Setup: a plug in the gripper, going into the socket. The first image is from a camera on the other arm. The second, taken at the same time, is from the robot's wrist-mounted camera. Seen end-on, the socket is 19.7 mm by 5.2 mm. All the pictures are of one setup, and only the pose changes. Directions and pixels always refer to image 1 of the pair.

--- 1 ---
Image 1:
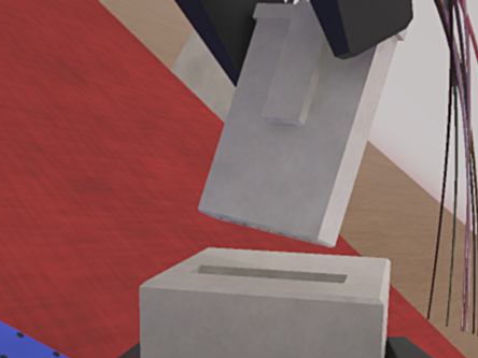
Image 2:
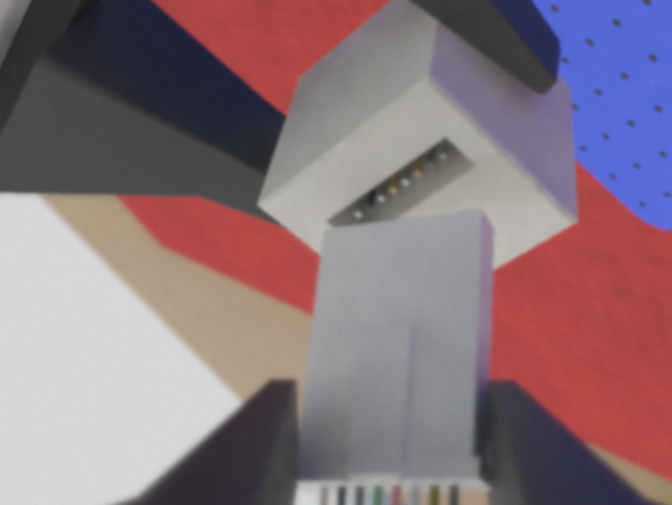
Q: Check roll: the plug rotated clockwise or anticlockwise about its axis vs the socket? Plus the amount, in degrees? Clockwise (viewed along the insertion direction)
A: clockwise, 23°
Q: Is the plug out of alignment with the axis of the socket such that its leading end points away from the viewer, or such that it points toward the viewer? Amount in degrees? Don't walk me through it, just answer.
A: toward, 13°
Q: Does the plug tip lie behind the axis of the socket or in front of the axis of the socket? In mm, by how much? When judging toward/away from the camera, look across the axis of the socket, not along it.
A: behind, 1.5 mm
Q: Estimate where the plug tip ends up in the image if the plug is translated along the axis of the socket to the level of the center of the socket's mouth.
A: (261, 271)
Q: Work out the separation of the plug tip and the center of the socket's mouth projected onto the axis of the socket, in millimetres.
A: 5.5 mm

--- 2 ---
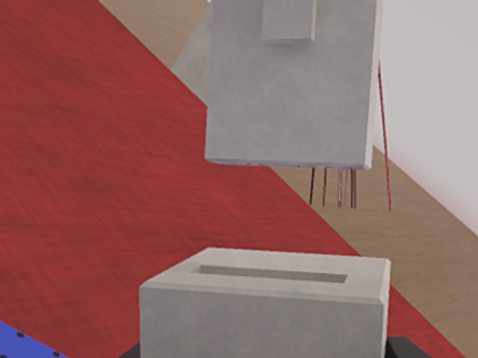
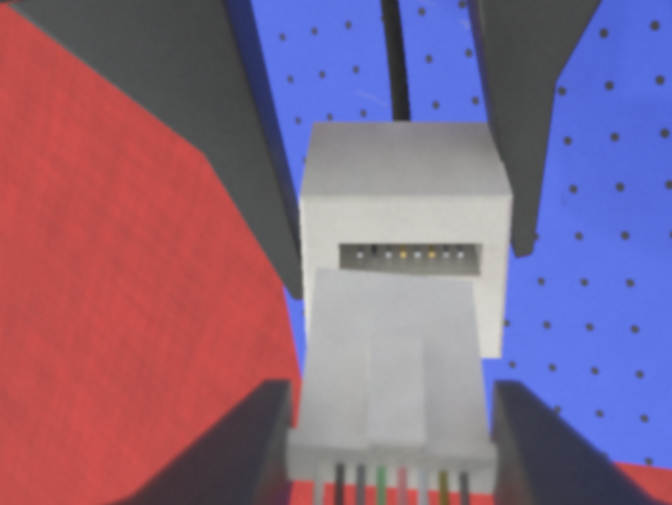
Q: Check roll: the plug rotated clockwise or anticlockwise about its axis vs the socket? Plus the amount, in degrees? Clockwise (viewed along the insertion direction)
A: clockwise, 6°
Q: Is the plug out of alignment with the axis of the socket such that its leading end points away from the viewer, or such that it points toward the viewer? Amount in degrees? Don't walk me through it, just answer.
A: toward, 7°
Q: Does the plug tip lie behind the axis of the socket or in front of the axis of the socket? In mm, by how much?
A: in front, 4.2 mm
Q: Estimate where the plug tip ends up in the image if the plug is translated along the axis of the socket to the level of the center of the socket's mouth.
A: (283, 281)
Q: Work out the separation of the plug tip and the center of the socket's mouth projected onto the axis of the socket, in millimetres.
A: 13.9 mm

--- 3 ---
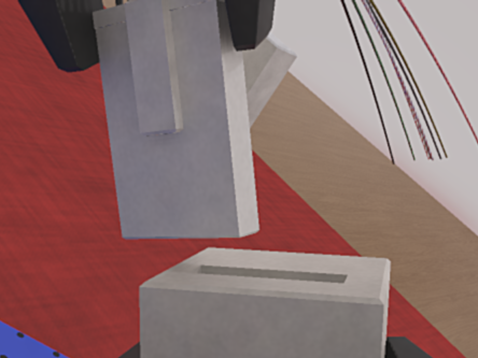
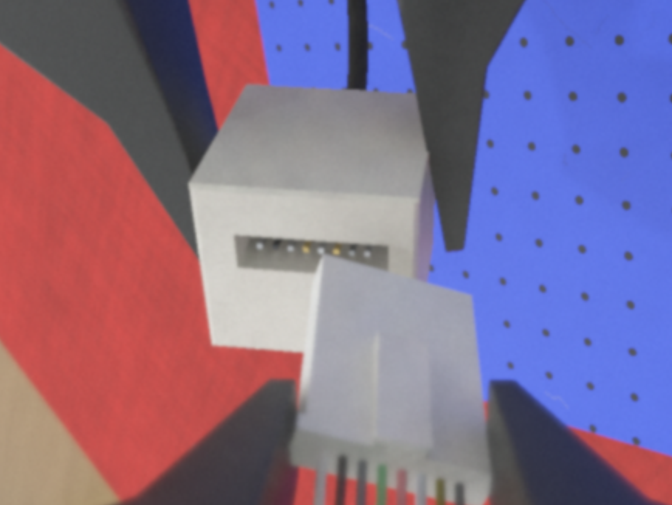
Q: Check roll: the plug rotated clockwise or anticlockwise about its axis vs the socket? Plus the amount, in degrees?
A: clockwise, 19°
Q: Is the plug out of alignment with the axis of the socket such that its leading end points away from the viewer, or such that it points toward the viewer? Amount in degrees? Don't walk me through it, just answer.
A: toward, 2°
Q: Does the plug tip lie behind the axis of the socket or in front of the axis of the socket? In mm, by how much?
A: behind, 3.5 mm
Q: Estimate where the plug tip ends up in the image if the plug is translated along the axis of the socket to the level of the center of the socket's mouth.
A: (188, 267)
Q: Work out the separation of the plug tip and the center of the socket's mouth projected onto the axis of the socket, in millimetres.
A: 4.2 mm
